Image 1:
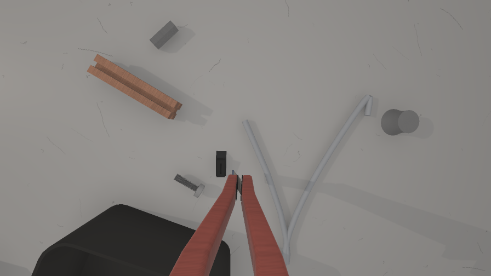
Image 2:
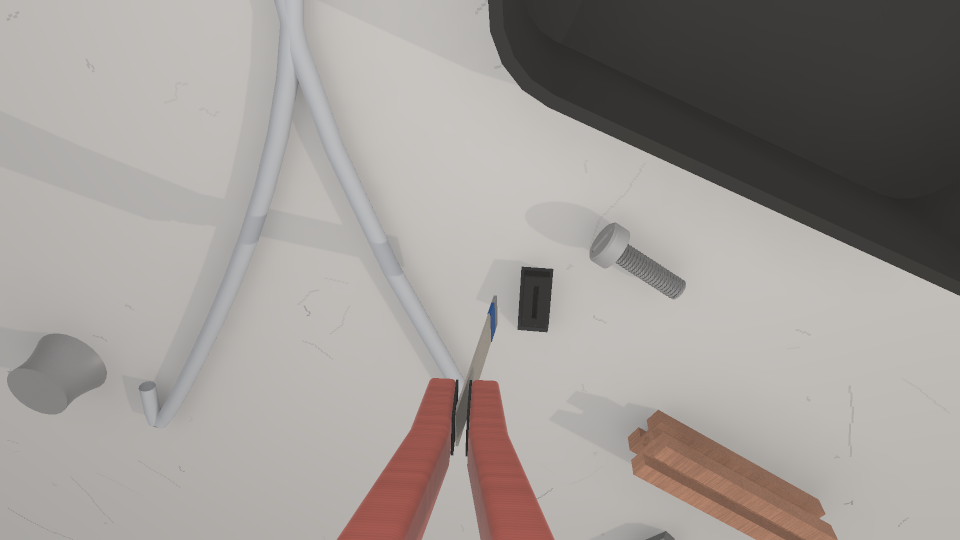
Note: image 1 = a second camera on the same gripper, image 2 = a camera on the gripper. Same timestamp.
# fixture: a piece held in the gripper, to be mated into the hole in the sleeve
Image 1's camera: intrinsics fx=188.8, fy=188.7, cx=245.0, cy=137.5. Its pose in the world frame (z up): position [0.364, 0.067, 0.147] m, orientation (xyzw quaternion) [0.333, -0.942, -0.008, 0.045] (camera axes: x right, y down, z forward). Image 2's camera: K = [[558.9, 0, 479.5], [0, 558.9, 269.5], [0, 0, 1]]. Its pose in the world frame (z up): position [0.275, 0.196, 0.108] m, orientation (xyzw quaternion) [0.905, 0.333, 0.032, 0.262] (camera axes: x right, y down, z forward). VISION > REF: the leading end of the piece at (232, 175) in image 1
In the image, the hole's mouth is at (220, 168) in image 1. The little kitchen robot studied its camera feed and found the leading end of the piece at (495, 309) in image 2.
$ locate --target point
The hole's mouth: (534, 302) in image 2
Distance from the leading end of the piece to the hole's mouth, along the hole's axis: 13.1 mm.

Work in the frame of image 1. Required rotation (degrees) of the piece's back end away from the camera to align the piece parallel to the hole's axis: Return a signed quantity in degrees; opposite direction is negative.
15

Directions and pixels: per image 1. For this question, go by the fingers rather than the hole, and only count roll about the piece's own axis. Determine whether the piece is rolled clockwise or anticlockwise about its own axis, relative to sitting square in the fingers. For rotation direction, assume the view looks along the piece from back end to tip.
anticlockwise

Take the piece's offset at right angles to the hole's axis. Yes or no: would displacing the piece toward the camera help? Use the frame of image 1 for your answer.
Yes

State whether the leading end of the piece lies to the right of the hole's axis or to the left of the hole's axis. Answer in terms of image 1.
right

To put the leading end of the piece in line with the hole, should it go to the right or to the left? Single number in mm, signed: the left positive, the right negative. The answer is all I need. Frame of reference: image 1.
13.3

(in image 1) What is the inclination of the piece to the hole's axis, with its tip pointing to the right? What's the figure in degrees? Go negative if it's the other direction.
-6

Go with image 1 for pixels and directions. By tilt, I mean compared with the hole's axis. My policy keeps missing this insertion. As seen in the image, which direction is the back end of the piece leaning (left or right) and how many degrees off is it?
Right, 6 degrees
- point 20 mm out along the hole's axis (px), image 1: (219, 176)
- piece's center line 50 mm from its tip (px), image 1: (240, 186)
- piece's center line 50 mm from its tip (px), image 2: (459, 420)
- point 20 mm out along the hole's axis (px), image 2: (533, 325)
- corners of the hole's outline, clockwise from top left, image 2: (533, 286), (538, 286), (536, 318), (531, 318)
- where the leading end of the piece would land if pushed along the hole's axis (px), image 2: (498, 295)
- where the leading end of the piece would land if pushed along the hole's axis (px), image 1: (232, 170)

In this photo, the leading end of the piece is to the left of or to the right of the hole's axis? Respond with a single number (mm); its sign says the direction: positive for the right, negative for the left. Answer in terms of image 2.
-13.4

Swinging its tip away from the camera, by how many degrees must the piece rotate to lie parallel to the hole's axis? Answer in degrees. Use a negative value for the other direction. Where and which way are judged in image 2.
15
